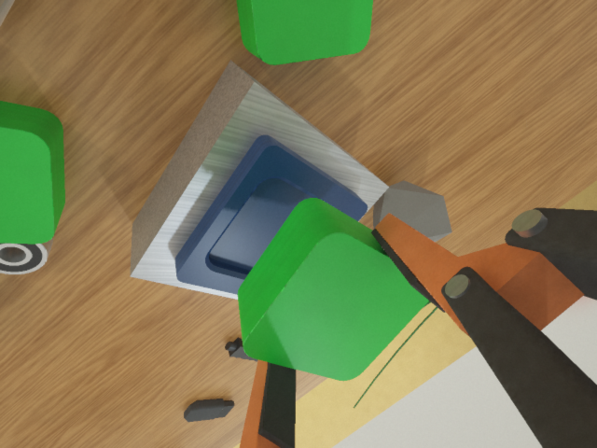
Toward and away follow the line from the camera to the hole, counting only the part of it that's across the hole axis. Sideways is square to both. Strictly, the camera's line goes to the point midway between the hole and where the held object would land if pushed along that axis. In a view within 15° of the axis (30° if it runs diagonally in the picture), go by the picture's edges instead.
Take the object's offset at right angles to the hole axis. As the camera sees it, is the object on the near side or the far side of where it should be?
the near side

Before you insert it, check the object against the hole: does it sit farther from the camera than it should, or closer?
Closer

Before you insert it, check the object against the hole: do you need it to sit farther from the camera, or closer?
Farther

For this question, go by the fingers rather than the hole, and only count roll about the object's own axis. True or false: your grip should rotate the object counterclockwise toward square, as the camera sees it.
False

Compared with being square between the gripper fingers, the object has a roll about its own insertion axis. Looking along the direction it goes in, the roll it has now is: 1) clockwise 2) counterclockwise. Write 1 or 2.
2

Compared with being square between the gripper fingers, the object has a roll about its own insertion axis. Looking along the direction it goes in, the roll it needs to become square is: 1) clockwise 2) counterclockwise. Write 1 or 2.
1

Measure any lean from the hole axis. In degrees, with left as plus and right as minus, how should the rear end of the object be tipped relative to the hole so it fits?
-3°

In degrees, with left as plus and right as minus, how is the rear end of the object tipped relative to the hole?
+3°

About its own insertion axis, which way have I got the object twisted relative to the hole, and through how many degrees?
Counterclockwise, through 2 degrees.

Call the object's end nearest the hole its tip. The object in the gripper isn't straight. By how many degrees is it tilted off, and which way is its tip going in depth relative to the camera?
13°, tip away from the camera

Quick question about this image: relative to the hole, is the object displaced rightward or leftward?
It's displaced rightward.

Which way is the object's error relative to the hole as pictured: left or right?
Right

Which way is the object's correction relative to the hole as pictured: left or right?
Left
